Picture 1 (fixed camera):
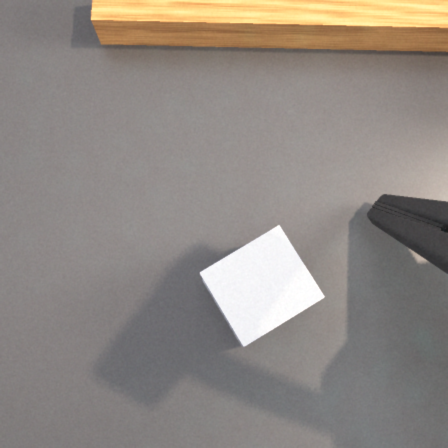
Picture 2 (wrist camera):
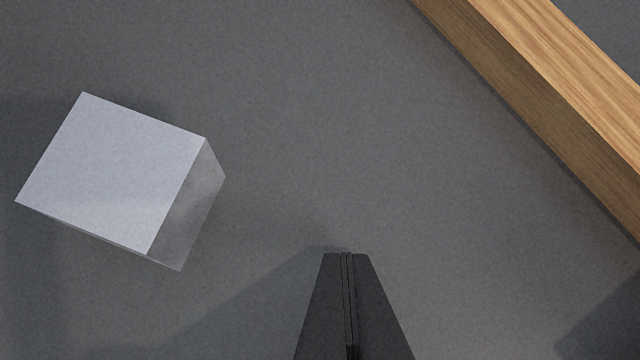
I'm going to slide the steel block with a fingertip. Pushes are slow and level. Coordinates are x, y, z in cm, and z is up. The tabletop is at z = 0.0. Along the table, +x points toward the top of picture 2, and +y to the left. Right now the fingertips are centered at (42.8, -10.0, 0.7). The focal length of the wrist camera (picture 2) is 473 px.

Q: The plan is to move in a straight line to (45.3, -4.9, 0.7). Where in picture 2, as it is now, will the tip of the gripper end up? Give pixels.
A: (183, 182)

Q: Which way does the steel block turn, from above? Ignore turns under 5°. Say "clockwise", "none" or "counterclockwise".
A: counterclockwise

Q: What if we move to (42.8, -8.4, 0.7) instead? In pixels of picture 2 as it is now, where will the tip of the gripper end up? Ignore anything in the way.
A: (292, 260)
